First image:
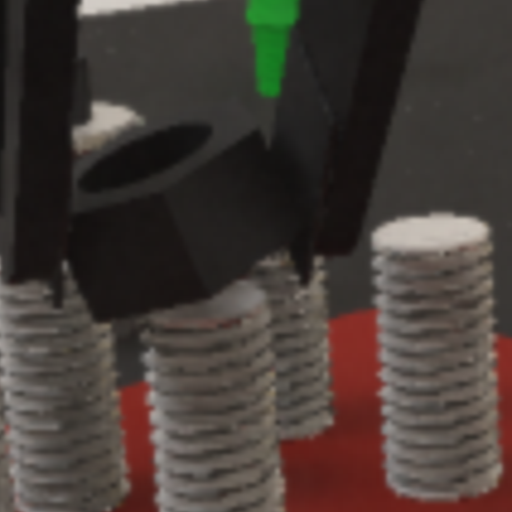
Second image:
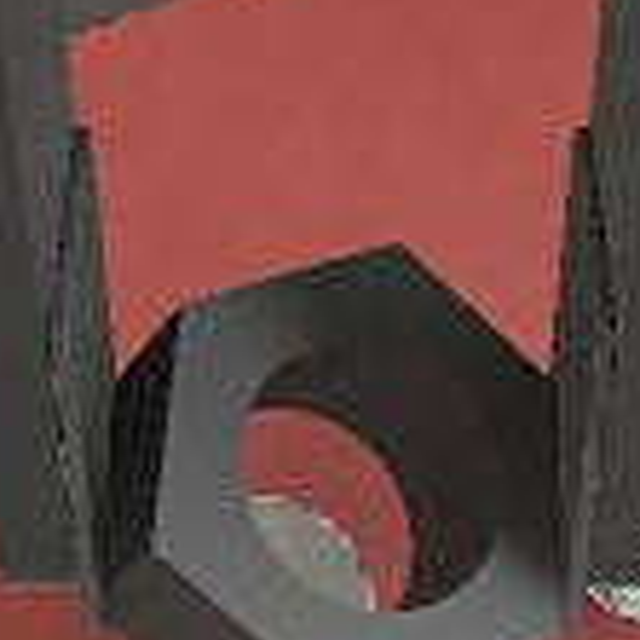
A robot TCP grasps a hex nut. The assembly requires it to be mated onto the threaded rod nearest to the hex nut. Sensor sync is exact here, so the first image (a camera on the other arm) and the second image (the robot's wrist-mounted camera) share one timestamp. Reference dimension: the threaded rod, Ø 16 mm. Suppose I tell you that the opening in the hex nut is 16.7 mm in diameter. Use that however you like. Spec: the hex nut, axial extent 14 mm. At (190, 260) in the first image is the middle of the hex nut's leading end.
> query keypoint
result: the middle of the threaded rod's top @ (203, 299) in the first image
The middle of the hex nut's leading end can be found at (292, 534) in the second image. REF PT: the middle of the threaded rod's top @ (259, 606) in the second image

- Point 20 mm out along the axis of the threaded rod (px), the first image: (189, 134)
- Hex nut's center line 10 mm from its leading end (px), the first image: (157, 184)
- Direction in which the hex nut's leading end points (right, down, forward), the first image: [0.37, 0.86, 0.37]
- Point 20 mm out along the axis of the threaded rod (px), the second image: (270, 522)
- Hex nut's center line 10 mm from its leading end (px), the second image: (352, 490)
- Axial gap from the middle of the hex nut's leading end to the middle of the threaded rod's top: 6.0 mm
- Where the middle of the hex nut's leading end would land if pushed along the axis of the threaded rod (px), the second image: (288, 559)
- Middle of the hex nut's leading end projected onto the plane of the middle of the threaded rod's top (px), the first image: (195, 309)
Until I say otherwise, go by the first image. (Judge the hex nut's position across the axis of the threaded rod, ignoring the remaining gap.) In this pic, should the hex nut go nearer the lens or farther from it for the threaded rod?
Farther
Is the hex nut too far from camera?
No
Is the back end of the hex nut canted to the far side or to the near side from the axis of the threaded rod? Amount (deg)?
4.8° to the near side
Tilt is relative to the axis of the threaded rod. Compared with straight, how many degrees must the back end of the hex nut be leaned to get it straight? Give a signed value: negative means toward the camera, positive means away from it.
+4.8°
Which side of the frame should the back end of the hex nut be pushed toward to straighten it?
Right
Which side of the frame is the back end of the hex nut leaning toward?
Left
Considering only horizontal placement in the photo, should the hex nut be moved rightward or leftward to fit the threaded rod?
It should be moved rightward.
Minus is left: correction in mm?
1.1 mm
